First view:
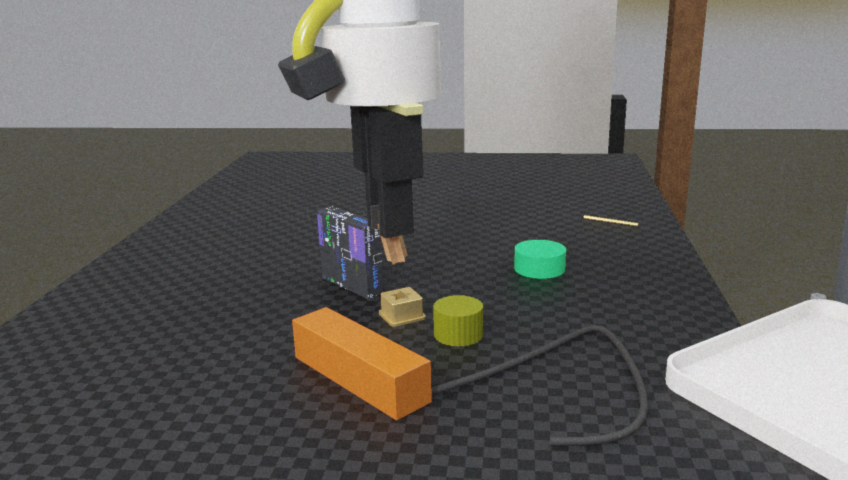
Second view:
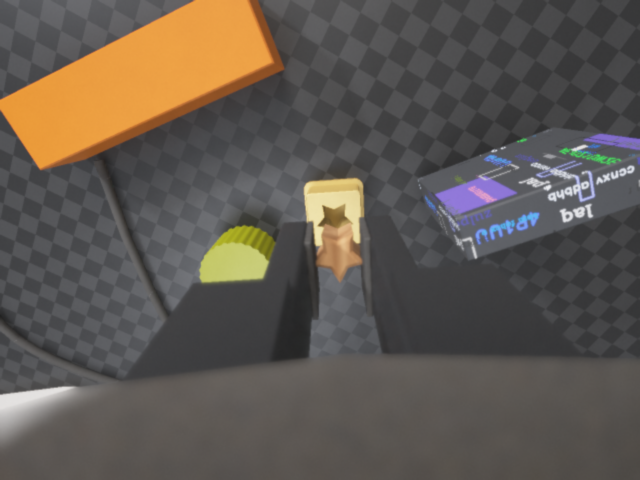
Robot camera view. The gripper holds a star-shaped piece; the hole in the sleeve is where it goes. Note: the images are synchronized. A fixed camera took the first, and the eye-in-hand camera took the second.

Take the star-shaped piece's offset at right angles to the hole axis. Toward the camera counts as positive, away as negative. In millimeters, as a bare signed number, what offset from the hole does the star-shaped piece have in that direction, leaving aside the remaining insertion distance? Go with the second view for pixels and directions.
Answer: 0.9
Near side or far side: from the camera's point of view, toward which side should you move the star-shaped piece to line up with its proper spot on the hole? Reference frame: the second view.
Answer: Far side
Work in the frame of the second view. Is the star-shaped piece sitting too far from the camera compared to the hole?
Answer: No
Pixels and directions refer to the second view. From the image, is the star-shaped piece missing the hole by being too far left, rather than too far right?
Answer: No
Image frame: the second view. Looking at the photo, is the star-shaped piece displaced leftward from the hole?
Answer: No
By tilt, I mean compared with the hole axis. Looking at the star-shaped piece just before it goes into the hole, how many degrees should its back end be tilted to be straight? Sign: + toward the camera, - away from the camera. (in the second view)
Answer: -13°
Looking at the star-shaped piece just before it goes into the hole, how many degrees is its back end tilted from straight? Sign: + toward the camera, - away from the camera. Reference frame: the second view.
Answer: +13°
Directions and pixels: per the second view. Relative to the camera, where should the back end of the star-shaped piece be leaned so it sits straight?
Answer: Away from the camera
